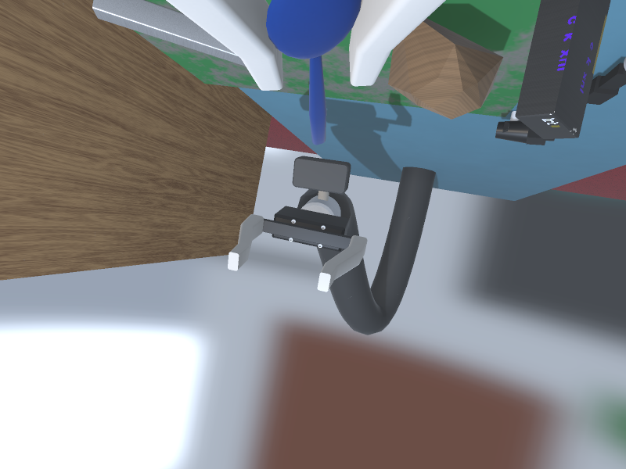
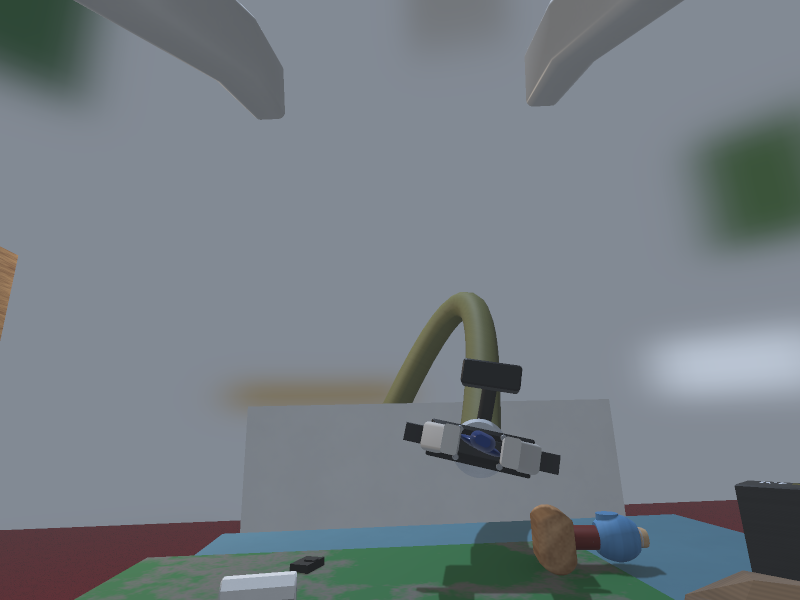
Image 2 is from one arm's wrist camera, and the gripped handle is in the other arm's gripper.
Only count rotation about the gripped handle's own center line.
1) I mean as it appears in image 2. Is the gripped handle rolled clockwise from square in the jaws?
yes
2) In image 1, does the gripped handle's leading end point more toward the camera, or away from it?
away
